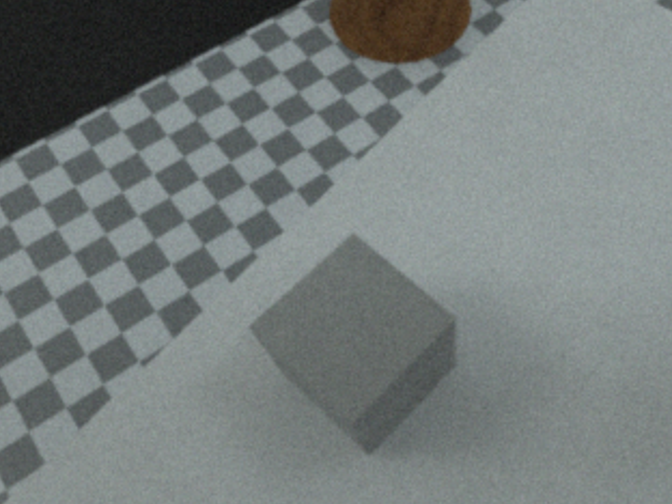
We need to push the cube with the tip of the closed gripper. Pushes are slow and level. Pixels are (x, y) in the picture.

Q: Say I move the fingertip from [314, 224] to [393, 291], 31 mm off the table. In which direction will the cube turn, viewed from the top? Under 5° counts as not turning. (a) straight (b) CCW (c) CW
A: c
